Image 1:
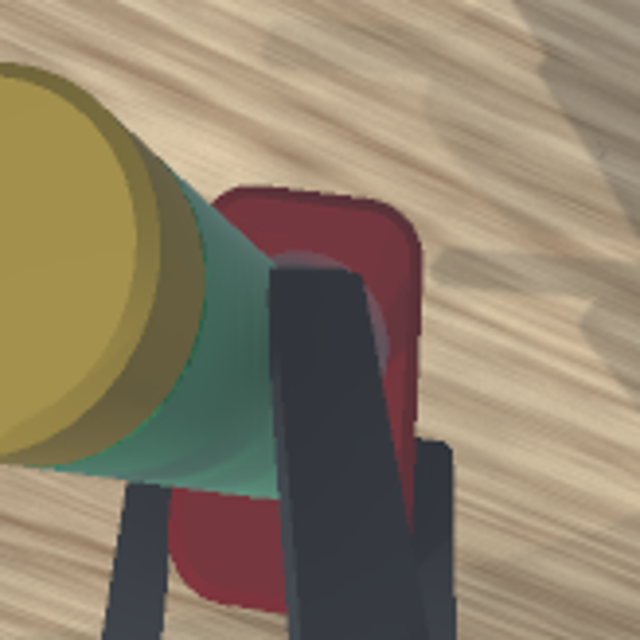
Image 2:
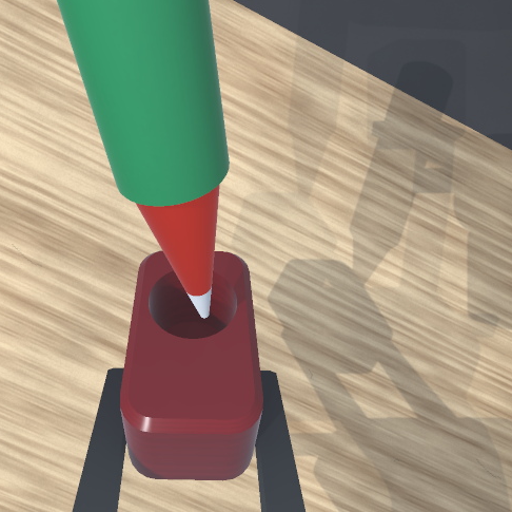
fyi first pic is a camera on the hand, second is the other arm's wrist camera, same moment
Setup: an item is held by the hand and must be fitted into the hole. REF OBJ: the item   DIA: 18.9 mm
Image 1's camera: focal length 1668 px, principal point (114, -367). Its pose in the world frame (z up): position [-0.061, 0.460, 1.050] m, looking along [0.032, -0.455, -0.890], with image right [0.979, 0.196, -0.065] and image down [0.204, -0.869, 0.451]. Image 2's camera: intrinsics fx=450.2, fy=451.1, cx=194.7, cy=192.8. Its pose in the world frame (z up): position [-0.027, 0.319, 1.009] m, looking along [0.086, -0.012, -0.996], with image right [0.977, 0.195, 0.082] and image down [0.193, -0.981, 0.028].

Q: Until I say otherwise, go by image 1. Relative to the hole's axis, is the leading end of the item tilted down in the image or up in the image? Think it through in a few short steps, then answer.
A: Leading end at (320, 416)
50 mm back along its center line: (251, 382)
If it were straight, that would be at (340, 398)
The difference has a component of 16.6 px up in the image
At about 11.78 px/mm, that's 16.6 / 11.78 = 1.4 mm
Its rear end leans asin(1.4 / 50) = 2° that way, so its leading end points down in the image
=> down

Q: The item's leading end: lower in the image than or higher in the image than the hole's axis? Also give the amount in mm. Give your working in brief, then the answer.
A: Leading end at (320, 416), hole at (302, 341)
Gap along the axis ≈ 5.8 mm
Pushed straight in, it lands at (318, 417)
Its miss has a component of 76.6 px down in the image
Scale that way ≈ 8.86 px/mm
Offset = 76.6 / 8.86 = 8.6 mm
=> 8.6 mm lower

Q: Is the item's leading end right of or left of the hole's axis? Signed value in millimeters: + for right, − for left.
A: 1.5
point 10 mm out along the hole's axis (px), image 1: (304, 335)
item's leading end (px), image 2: (204, 314)
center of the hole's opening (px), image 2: (192, 300)
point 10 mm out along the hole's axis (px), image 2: (193, 271)
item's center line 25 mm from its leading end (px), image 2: (185, 229)
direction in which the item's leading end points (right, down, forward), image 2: [0.15, 0.78, 0.60]
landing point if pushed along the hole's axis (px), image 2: (204, 330)
